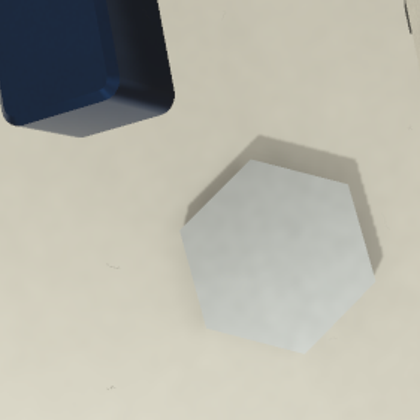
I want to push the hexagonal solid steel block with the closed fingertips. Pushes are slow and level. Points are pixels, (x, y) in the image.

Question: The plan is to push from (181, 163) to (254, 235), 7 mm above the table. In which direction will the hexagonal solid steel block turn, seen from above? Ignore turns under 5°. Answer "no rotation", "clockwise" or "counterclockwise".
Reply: no rotation
